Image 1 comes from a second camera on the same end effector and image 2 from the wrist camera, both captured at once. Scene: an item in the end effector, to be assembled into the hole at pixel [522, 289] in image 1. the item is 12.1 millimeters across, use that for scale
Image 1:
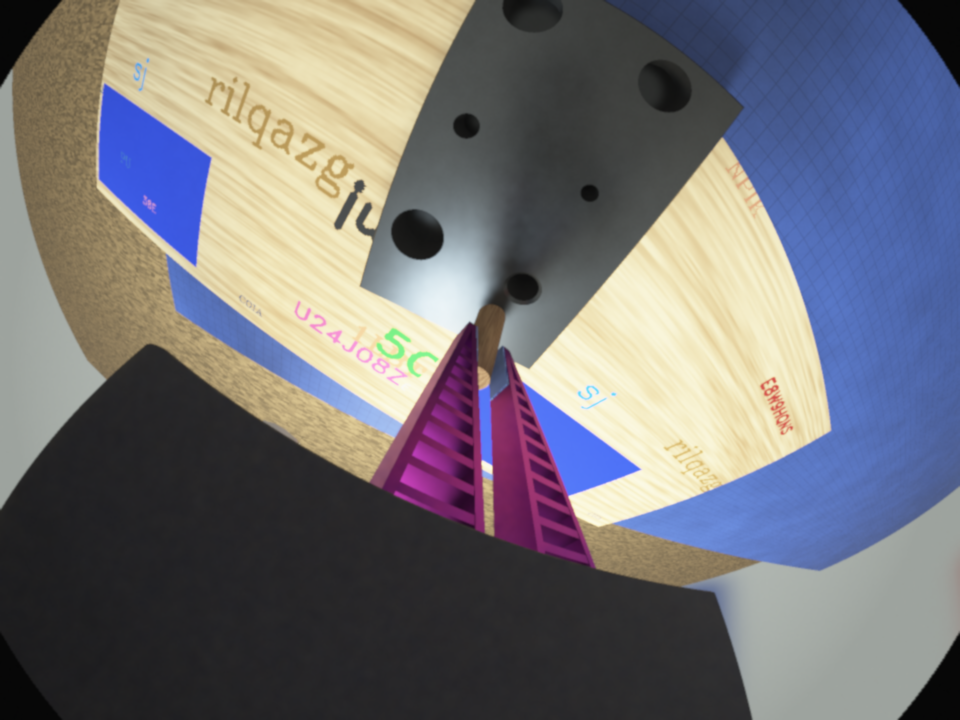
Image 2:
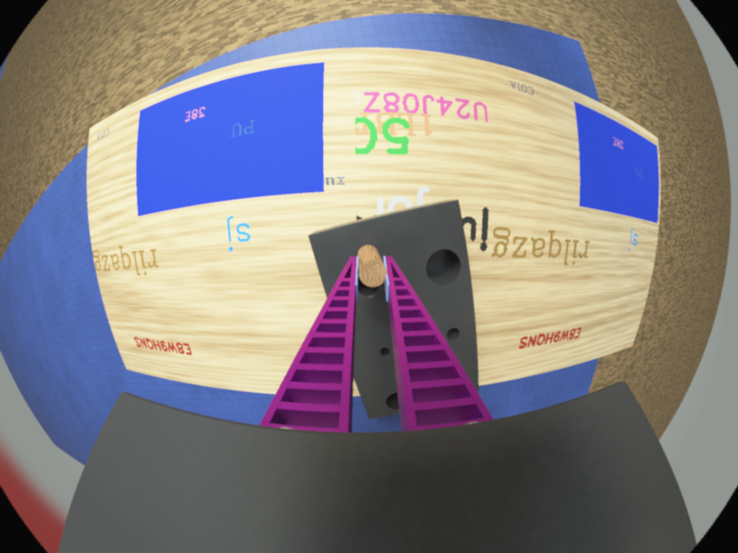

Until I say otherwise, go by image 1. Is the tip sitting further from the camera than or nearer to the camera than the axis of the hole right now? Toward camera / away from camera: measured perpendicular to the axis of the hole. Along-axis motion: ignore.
further

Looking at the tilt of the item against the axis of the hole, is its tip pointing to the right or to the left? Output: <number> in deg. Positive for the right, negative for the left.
1.1

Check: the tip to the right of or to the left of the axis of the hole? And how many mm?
10 mm left

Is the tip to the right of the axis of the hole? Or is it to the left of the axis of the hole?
left

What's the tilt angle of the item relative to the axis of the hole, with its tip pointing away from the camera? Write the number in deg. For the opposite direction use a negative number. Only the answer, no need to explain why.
1.4
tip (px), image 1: (491, 316)
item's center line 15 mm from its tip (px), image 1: (485, 337)
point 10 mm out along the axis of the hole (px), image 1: (520, 302)
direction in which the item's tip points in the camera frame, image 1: [0.20, -0.66, 0.73]
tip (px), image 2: (368, 255)
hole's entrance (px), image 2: (367, 286)
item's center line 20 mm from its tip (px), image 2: (370, 263)
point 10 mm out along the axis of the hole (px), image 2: (368, 291)
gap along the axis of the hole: 1 mm
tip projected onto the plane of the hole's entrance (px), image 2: (367, 255)
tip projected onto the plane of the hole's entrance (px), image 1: (492, 314)
